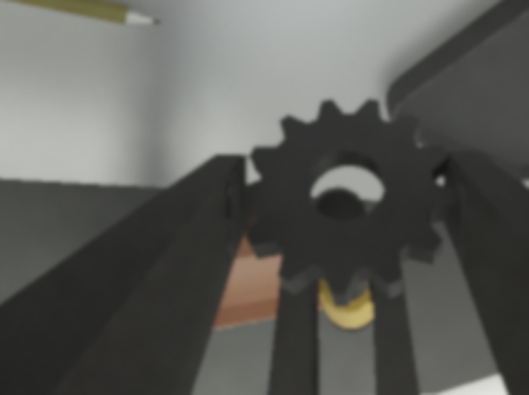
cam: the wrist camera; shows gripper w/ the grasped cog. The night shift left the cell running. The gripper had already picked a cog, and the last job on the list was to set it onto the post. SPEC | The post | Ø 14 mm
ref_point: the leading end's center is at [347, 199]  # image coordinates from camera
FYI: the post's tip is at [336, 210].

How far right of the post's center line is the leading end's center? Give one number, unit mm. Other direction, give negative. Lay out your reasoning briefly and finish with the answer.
Leading end at [347, 199], post at [336, 210]
Gap along the axis ≈ 6.2 mm
Pushed straight on, it lands at [348, 209]
Its miss has a component of 11.9 px right
Scale that way ≈ 4.17 px/mm
Offset = 11.9 / 4.17 = 2.9 mm
Answer: +2.9
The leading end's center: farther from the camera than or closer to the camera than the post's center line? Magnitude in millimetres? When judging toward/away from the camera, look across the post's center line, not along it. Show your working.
Leading end at [347, 199], post at [336, 210]
Gap along the axis ≈ 6.2 mm
Pushed straight on, it lands at [348, 209]
Its miss has a component of 1.6 px closer to the camera
Scale that way ≈ 3.97 px/mm
Offset = 1.6 / 3.97 = 0.4 mm
Answer: Closer, 0.4 mm
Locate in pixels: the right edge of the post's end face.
[357, 207]
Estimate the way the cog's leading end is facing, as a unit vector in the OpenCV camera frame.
[0.10, 0.64, 0.76]
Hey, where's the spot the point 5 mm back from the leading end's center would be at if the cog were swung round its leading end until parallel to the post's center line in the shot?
[346, 190]
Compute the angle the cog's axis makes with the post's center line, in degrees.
5°
